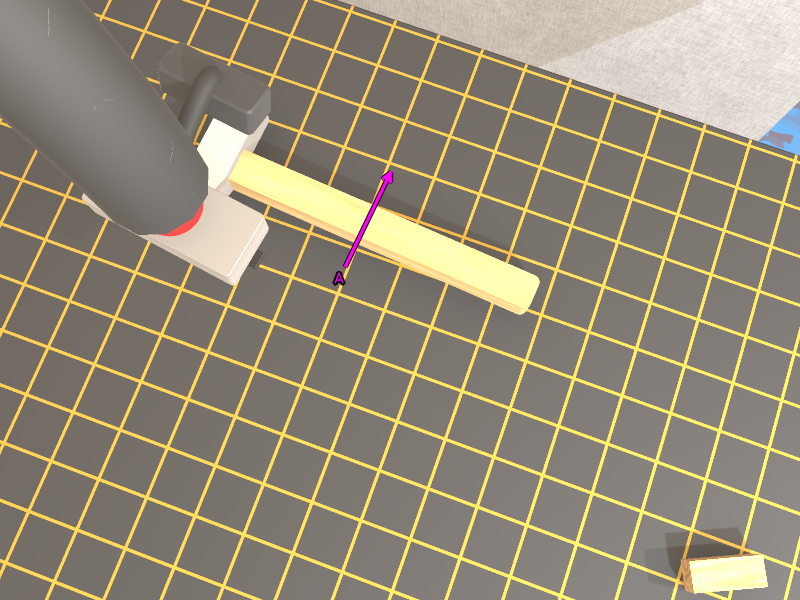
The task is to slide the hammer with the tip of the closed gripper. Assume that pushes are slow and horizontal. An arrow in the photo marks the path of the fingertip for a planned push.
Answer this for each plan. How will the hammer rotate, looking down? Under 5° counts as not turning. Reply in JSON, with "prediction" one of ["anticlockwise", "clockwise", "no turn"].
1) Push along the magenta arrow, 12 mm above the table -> {"prediction": "anticlockwise"}
